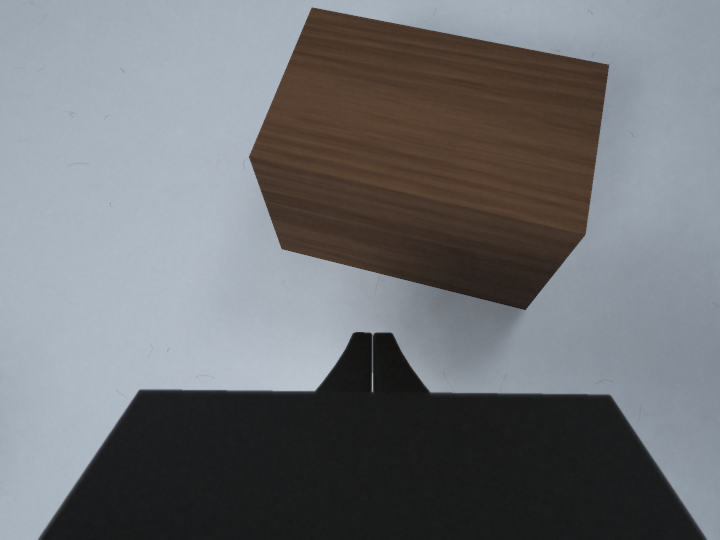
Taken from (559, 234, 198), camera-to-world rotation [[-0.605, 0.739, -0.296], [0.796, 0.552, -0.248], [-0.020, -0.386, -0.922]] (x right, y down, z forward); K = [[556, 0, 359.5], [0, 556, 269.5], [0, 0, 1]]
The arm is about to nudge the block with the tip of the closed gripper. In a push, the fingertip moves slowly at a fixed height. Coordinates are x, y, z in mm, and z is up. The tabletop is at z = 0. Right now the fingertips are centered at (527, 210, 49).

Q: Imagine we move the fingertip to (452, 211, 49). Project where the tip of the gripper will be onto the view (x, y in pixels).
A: (516, 160)

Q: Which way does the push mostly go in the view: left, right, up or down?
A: up

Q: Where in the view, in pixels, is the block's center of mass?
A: (425, 168)

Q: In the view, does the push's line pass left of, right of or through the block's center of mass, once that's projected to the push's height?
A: Right of it

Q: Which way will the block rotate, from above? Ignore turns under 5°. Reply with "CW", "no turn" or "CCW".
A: CCW

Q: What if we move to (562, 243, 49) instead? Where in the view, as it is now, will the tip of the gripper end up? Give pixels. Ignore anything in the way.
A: (393, 539)

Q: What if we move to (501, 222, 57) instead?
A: (466, 290)
